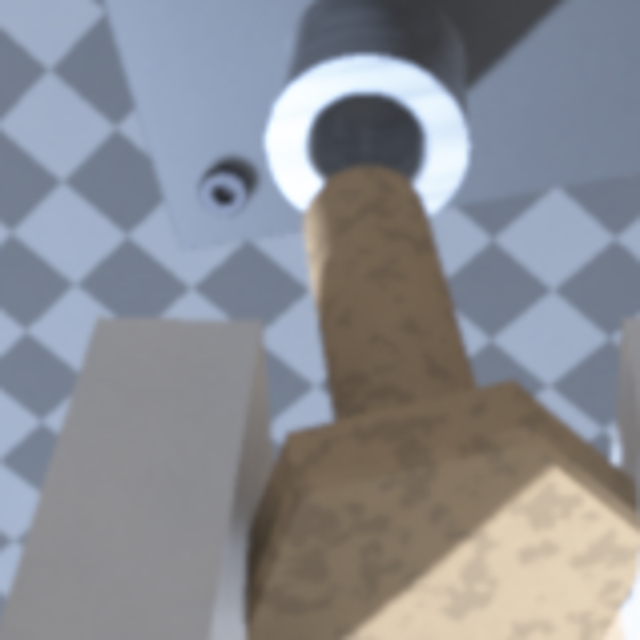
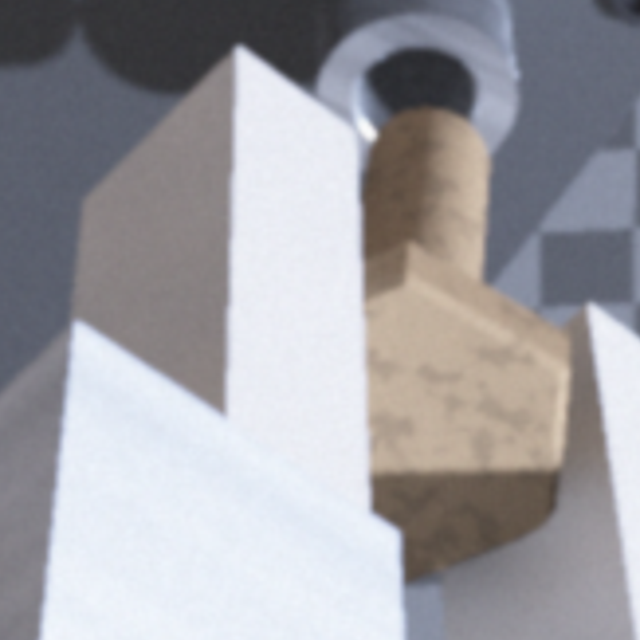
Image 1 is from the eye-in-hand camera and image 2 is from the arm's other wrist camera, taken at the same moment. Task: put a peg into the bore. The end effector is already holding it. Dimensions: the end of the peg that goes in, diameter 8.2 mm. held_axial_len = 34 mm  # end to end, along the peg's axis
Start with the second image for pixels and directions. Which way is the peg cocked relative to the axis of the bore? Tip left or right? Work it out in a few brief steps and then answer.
Tip at [427, 163]
30 mm back along its center line: [401, 400]
If it were straight, that would be at [446, 455]
The difference has a component of 40.6 px left
At about 17.14 px/mm, that's 40.6 / 17.14 = 2.4 mm
Its back end leans asin(2.4 / 30) = 5° that way, so its tip points right
=> Right
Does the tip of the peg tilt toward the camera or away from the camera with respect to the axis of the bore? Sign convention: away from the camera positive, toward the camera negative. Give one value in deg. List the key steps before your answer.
If it were straight, the peg would be seen about 35° from end-on
It's seen about 27° from end-on
Its back end leans 35 - 27 = 8° toward the camera, so its tip points away from the camera
=> +8
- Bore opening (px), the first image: [367, 147]
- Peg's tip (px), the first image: [365, 220]
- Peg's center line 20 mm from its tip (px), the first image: [407, 412]
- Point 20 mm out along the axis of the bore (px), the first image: [354, 304]
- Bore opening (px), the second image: [416, 99]
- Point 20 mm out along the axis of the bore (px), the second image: [427, 271]
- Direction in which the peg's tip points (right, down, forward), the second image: [0.07, -0.48, 0.88]
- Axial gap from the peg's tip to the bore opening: 8.8 mm
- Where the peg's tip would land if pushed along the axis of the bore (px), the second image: [422, 91]
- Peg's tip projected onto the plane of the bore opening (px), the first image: [370, 157]
